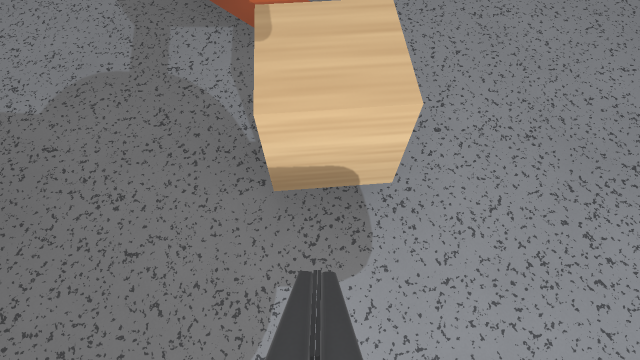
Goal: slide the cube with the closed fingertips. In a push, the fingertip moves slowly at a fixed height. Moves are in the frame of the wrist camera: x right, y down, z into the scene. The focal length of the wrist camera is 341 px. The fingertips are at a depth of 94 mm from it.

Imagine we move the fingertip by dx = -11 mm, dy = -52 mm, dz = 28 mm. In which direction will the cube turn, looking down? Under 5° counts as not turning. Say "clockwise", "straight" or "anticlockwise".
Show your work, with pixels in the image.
The push goes from (317, 281) to (287, 112).
In the image, it goes mostly up.
The center of mass is at (329, 101). Projected to the push's height, it's at (330, 77).
The push's line passes left of the center of mass.
Pushing up, left of the center of mass, turns it clockwise.
Answer: clockwise
